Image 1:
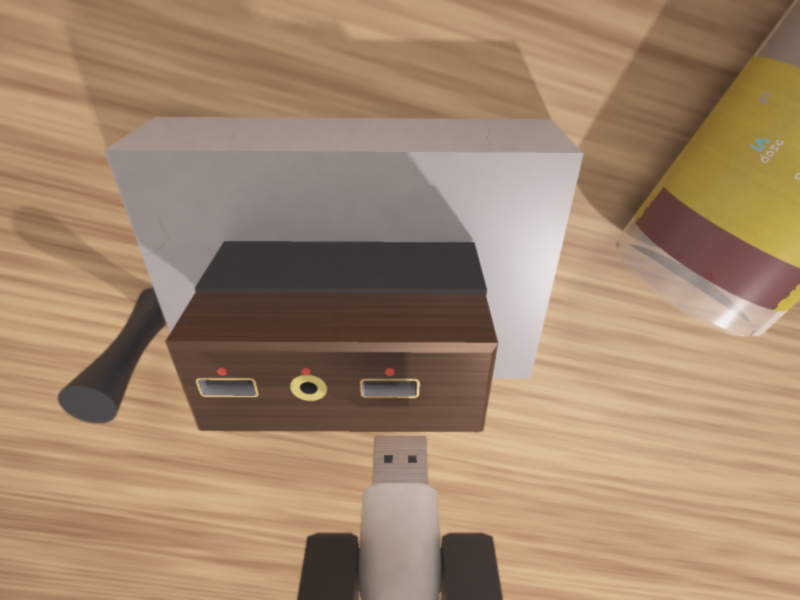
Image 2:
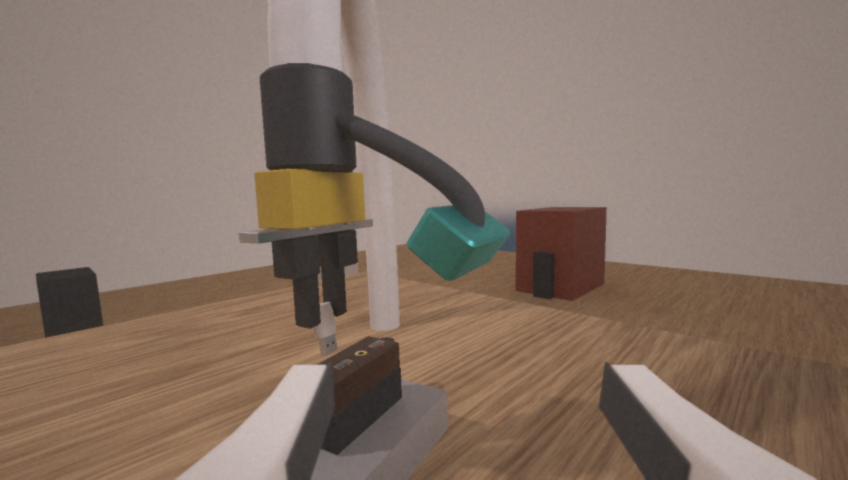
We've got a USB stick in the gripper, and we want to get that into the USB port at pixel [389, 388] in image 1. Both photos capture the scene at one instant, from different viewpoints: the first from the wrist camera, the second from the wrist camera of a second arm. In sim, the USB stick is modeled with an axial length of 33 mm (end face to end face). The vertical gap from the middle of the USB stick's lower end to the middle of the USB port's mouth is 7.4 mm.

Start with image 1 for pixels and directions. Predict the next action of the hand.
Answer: Swing the USB stick's rear end 10.1° towards the camera, pivoting on its tip. Shift the USB stick 2.6 mm left and 9.3 mm towards the camera. Then slide it straight in.

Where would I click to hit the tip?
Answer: [400, 440]

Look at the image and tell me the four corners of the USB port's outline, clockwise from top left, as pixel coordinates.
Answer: [362, 380], [417, 380], [416, 396], [362, 396]

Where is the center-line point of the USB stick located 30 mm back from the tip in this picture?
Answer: [399, 587]

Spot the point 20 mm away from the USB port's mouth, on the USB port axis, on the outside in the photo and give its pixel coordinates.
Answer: [388, 462]

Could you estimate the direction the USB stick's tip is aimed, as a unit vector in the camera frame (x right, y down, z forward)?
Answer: [0.00, -0.72, 0.70]

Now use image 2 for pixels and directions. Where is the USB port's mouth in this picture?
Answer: [343, 363]

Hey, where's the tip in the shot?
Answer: [329, 352]

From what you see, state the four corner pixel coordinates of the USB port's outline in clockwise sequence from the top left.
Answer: [333, 366], [346, 359], [352, 360], [339, 368]

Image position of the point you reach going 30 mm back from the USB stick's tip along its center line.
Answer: [321, 309]

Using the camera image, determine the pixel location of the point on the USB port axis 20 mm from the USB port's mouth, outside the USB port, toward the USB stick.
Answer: [341, 335]

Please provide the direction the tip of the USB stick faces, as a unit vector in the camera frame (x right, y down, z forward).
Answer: [0.18, 0.98, 0.03]

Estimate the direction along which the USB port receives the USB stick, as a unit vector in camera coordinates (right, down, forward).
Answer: [0.03, 0.99, 0.12]

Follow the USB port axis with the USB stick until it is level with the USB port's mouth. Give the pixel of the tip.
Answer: [330, 362]

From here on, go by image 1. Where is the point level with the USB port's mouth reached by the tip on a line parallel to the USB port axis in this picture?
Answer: [400, 415]

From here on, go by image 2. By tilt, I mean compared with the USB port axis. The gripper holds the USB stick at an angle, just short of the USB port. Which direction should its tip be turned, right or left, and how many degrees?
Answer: Left, 7.2 degrees
